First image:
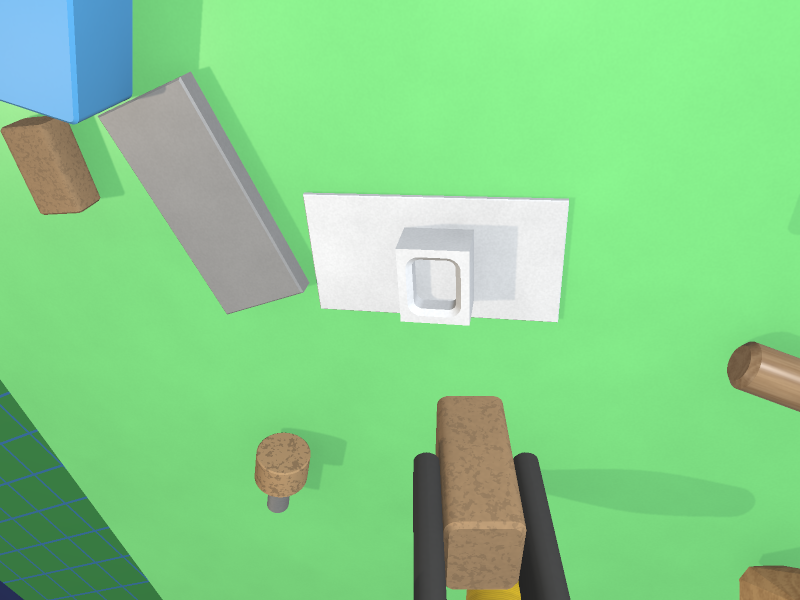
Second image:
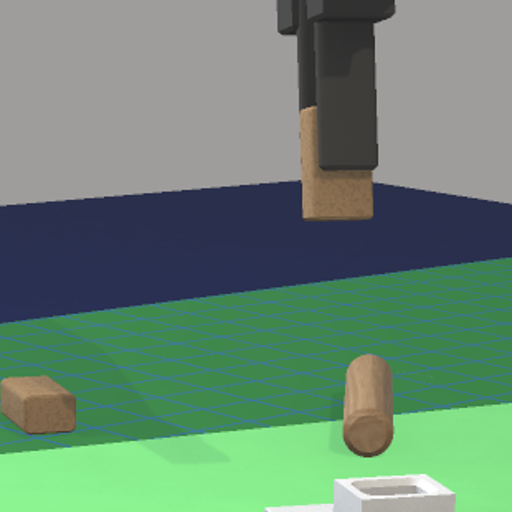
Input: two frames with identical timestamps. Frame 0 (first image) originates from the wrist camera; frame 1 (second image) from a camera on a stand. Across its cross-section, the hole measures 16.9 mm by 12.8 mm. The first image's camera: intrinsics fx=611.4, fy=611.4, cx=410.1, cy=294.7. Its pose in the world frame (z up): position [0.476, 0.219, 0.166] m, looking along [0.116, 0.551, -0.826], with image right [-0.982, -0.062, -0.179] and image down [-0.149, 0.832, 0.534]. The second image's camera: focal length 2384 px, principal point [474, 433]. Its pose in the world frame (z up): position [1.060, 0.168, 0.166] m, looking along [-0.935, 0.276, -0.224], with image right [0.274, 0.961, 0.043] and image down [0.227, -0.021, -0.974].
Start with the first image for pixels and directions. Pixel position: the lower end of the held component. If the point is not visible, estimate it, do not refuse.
[467, 425]
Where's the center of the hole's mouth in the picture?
[433, 288]
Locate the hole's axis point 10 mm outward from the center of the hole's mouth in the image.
[428, 307]
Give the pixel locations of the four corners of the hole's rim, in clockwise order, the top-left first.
[410, 262], [454, 263], [455, 313], [413, 311]
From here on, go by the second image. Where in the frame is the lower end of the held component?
[338, 220]
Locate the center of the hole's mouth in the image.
[394, 486]
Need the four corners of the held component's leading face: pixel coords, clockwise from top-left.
[304, 221], [315, 219], [372, 218], [359, 220]
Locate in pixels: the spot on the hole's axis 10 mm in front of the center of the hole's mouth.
[395, 448]
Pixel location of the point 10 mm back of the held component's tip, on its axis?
[336, 180]
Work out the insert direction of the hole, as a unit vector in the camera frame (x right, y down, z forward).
[-0.04, 0.97, 0.22]
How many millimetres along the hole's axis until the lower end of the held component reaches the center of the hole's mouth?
66 mm
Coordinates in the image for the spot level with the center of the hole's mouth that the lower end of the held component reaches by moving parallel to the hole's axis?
[330, 473]
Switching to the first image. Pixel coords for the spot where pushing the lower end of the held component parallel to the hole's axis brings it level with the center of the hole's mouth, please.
[492, 256]
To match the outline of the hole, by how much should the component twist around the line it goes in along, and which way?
Anticlockwise, 3°.
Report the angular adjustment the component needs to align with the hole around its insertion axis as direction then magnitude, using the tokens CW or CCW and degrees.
CCW 3
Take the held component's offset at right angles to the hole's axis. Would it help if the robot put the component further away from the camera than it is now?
Yes
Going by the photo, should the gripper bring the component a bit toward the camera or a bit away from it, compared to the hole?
A bit away from the camera, 14 mm.
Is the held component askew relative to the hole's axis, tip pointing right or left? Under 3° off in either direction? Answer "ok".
left
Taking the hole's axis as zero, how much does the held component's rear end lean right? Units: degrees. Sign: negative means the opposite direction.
10
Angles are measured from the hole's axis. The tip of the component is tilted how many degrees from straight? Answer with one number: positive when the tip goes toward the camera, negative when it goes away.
-2°
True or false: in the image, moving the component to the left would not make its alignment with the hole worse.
True
